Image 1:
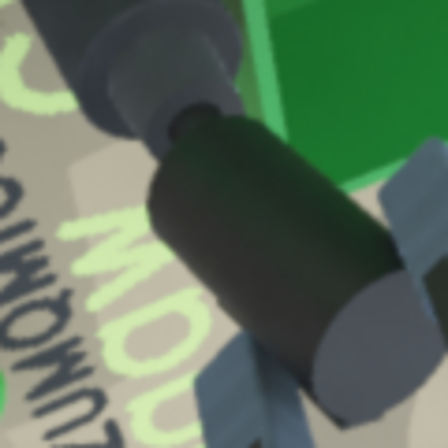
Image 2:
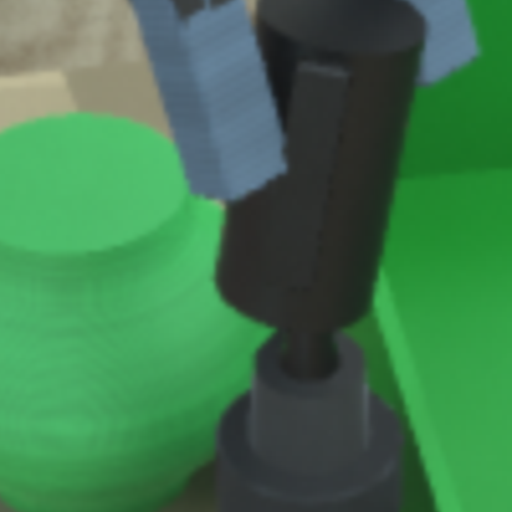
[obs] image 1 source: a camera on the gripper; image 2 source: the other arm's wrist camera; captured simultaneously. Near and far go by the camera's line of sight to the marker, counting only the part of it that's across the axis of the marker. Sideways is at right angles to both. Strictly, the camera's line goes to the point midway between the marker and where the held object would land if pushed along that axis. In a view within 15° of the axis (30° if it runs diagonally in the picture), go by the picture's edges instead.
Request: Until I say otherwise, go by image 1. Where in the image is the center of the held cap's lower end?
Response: (214, 183)
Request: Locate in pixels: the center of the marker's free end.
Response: (219, 164)
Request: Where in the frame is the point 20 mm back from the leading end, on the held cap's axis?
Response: (312, 275)
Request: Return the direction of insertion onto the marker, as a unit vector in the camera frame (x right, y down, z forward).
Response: [-0.39, -0.62, 0.68]
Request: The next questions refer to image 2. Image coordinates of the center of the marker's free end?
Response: (309, 311)
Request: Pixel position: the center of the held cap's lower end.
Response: (293, 289)
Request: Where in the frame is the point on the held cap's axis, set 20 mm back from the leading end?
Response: (321, 129)
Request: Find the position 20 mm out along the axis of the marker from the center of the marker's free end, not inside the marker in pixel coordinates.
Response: (311, 165)
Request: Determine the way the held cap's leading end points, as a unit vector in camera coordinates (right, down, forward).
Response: [-0.12, 0.85, 0.52]
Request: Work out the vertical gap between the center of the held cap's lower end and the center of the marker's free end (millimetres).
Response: 3
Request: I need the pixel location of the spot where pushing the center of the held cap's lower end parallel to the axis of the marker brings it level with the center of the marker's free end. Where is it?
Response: (292, 310)
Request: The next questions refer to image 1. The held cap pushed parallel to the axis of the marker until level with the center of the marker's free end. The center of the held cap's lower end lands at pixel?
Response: (204, 167)
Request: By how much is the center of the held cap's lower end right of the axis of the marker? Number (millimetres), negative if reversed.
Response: -2
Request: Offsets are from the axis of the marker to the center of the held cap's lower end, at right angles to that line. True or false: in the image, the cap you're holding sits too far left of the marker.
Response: True
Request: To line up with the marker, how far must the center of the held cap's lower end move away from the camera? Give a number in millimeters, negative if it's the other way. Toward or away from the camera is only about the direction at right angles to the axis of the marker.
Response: 1
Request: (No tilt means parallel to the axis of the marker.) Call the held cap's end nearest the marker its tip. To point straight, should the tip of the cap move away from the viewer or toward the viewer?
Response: toward
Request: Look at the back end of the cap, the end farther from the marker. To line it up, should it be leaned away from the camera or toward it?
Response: Away
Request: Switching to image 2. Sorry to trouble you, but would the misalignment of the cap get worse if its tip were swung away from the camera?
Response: No
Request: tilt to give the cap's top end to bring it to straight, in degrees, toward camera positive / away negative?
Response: +7°
